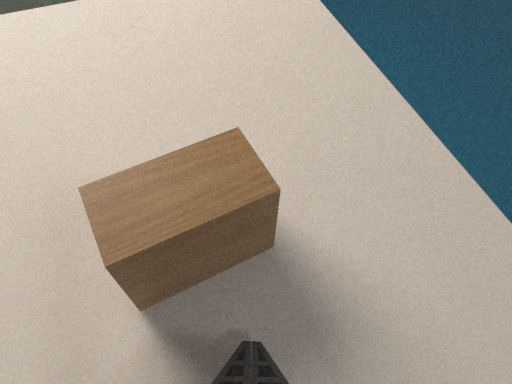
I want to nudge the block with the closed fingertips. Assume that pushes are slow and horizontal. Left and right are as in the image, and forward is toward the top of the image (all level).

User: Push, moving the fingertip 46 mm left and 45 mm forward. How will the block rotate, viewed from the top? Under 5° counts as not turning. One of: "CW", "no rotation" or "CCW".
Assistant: CW

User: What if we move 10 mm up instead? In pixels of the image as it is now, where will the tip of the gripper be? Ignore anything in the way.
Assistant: [251, 347]
